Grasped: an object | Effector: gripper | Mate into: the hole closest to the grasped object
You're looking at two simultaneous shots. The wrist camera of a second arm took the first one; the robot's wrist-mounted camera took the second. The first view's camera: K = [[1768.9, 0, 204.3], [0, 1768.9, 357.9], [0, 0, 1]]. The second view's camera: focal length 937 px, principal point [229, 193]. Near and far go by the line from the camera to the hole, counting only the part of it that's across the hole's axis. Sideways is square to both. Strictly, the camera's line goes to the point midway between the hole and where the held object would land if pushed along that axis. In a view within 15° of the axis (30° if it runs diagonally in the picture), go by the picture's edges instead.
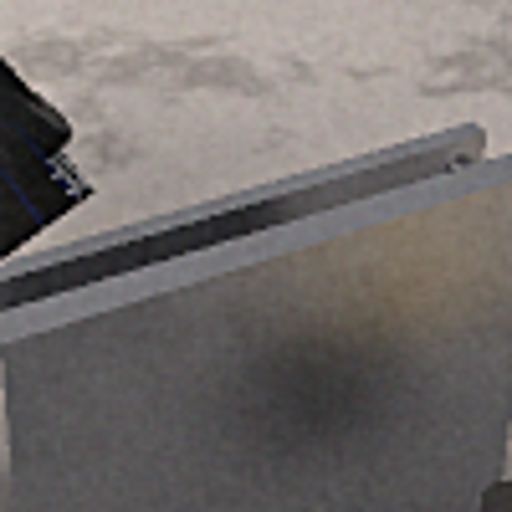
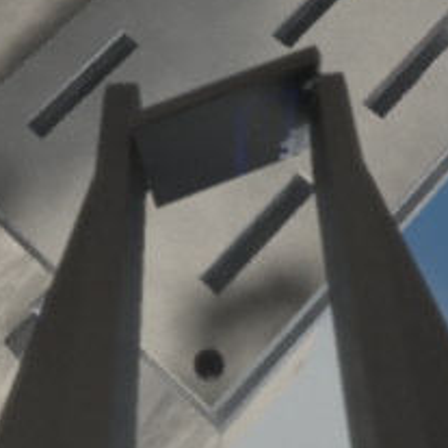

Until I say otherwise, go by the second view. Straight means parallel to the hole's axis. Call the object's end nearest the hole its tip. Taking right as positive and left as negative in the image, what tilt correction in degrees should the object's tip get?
3°
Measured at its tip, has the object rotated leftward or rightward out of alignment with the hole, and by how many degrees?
Leftward, 3°
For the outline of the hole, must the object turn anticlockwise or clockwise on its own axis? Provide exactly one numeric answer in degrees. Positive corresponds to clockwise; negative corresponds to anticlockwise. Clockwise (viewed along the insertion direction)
-26
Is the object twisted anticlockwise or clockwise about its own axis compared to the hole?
clockwise
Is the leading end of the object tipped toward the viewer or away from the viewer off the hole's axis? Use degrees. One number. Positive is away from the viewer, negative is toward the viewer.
4
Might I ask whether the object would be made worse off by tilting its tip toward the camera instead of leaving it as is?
No
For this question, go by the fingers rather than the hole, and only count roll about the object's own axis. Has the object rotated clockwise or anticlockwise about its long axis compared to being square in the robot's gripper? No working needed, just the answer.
anticlockwise
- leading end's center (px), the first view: [37, 229]
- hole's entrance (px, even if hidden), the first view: [125, 301]
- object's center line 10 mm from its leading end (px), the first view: [13, 198]
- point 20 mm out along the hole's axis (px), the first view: [72, 240]
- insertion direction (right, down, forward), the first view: [0.48, 0.55, -0.69]
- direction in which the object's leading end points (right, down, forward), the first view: [0.49, 0.61, -0.62]
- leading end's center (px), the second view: [229, 174]
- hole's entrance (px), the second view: [259, 231]
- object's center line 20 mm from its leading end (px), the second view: [226, 124]
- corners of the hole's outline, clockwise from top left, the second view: [298, 172], [316, 186], [218, 292], [200, 277]
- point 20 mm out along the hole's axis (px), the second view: [254, 189]
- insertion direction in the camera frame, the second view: [0.07, 0.37, 0.93]
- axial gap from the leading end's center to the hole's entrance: 28.3 mm
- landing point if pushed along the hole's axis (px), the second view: [240, 236]
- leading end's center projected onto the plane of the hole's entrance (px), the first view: [109, 316]
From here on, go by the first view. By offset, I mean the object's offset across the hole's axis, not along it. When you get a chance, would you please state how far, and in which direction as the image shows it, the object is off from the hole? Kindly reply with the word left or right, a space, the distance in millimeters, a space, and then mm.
left 3.4 mm
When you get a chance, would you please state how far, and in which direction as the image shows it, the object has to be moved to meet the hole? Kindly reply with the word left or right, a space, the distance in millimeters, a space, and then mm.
right 3.4 mm
